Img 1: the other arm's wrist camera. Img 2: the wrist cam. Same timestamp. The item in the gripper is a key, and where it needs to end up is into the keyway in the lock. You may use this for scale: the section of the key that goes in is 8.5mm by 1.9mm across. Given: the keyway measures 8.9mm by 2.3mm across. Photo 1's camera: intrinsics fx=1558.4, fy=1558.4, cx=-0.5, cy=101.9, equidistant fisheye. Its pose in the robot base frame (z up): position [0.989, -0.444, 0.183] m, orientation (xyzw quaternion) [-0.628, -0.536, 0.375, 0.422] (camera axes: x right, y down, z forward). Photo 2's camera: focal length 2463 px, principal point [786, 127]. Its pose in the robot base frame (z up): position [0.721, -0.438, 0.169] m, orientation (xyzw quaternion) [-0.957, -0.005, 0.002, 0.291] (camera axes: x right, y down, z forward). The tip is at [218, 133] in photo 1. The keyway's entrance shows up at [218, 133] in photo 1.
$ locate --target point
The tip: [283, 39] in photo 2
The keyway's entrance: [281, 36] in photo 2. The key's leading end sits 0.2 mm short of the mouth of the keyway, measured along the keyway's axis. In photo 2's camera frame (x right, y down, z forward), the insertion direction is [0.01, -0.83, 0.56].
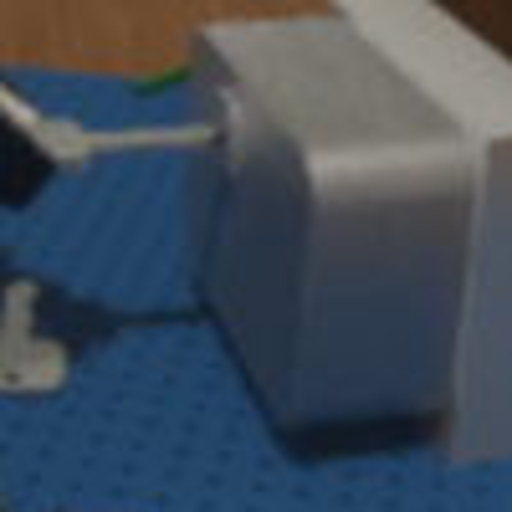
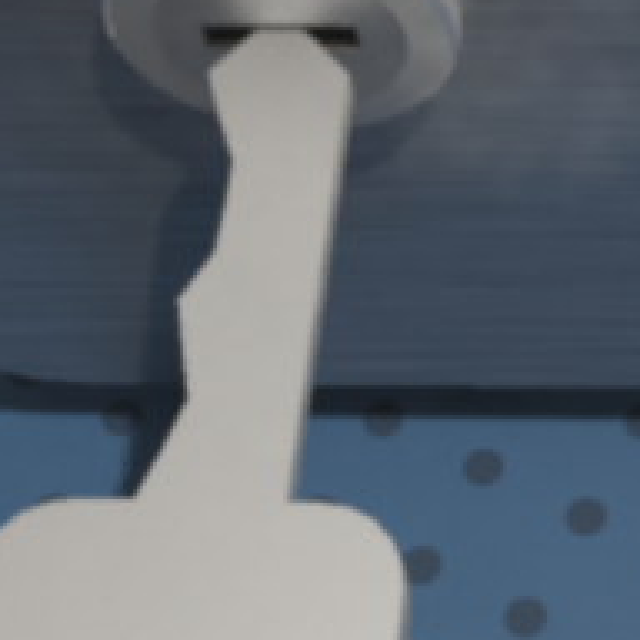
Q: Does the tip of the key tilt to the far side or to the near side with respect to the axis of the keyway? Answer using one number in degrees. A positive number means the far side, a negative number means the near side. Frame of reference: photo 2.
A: 0

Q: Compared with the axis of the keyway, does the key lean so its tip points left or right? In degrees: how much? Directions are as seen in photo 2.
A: Right, 1 deg
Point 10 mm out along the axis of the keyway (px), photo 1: [174, 136]
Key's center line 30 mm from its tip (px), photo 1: [81, 143]
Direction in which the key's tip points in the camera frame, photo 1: [0.99, -0.07, 0.12]
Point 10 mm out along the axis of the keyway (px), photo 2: [258, 184]
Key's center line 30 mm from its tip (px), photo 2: [203, 524]
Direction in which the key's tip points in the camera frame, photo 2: [0.02, -0.83, 0.56]
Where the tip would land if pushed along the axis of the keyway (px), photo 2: [283, 37]
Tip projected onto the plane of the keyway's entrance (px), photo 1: [219, 133]

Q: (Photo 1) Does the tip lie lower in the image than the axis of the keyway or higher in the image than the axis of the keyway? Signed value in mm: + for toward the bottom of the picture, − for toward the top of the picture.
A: 0

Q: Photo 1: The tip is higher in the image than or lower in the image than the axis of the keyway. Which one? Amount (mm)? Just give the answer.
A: 0 mm
